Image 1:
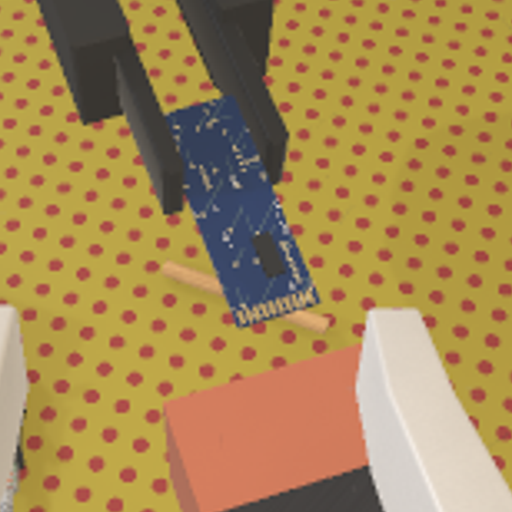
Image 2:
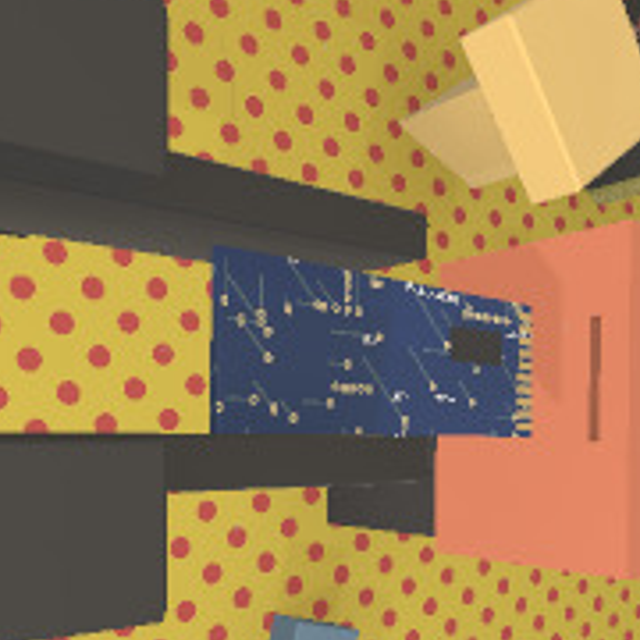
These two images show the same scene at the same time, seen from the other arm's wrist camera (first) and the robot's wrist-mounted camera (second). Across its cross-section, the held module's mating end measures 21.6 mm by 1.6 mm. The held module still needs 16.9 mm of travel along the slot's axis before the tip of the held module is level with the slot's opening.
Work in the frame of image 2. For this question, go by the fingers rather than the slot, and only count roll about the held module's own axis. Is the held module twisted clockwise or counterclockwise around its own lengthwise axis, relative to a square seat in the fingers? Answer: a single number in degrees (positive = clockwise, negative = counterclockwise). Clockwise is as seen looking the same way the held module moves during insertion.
0
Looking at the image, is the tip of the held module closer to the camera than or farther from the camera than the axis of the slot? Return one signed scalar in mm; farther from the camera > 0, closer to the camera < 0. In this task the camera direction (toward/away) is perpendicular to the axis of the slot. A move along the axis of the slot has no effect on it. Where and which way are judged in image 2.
0.1
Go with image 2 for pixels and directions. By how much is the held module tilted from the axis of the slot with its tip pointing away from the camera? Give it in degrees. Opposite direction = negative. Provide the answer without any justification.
8
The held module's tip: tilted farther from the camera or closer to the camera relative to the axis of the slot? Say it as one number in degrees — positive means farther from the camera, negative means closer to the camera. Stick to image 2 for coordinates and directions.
8
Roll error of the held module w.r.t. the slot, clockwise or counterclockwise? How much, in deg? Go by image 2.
0°
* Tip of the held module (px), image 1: (279, 315)
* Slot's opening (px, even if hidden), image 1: (304, 373)
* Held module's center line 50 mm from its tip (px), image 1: (211, 148)
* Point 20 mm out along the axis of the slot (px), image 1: (275, 305)
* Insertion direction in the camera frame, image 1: [0.31, 0.84, -0.44]
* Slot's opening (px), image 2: (593, 378)
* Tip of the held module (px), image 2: (528, 371)
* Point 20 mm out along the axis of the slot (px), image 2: (515, 370)
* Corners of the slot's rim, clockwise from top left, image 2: (588, 316), (599, 315), (597, 440), (587, 440)
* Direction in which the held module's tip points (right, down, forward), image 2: [0.69, 0.00, 0.73]
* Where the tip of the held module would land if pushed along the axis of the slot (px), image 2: (592, 378)
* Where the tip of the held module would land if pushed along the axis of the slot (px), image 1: (304, 374)
